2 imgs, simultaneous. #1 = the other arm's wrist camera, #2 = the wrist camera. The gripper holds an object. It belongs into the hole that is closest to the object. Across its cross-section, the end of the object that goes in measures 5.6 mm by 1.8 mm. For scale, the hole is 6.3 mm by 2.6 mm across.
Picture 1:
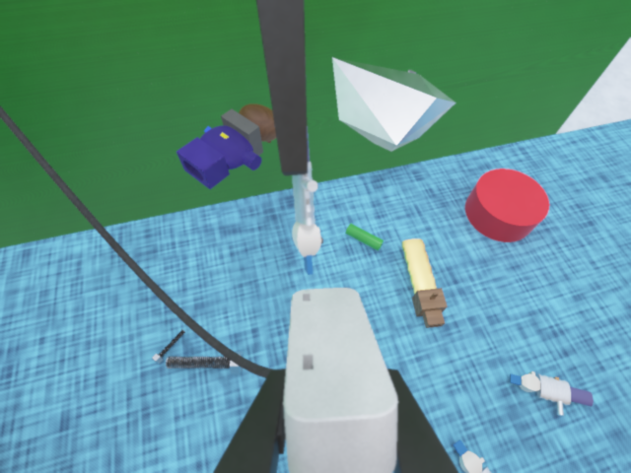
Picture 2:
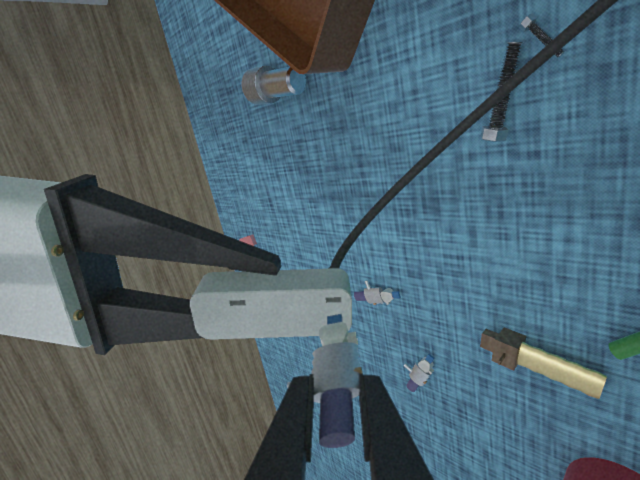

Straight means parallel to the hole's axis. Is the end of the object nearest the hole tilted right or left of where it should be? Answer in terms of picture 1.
right
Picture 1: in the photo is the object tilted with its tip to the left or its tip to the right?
right
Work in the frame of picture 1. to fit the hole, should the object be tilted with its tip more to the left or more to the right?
left
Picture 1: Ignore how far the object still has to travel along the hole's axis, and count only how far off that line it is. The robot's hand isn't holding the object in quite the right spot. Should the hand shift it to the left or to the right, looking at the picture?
It should shift it to the left.
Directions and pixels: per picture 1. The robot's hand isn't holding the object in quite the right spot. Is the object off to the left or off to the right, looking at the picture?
It's off to the right.
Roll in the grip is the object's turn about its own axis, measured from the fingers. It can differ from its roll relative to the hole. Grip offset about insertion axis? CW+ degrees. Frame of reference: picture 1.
-12°
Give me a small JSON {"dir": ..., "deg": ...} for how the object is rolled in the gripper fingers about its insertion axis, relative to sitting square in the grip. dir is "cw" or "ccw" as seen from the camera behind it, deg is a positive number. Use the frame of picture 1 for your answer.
{"dir": "ccw", "deg": 12}
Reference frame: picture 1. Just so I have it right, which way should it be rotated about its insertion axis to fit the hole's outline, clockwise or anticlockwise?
Clockwise
